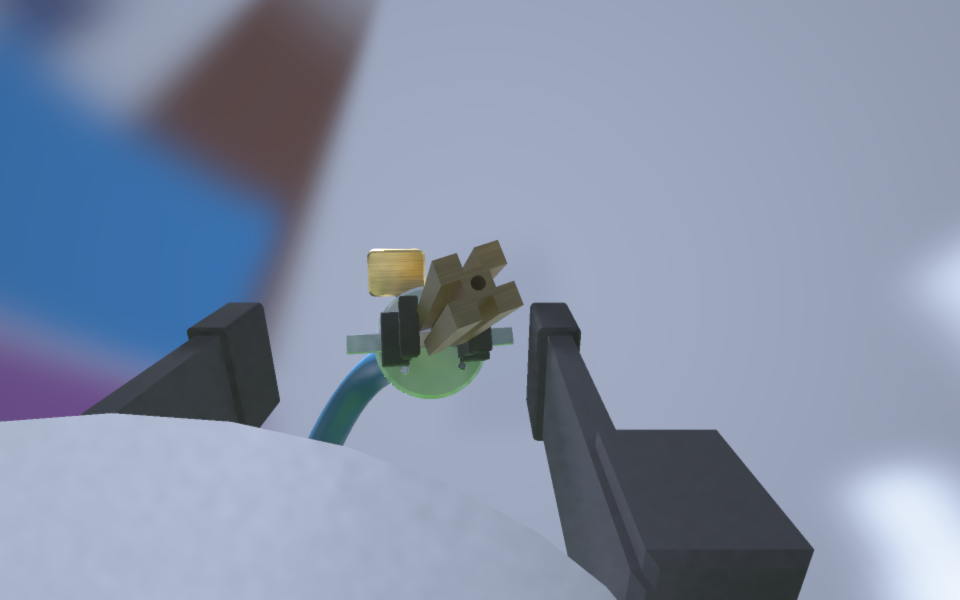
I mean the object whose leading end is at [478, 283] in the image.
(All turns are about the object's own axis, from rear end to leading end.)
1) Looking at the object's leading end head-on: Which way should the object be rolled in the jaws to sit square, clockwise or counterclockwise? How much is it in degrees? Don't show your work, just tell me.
clockwise, 17°
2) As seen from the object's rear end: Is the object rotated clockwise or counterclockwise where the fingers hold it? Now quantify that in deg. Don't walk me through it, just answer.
clockwise, 17°
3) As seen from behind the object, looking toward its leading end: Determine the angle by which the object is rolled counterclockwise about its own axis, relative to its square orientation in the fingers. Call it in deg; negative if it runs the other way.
-17
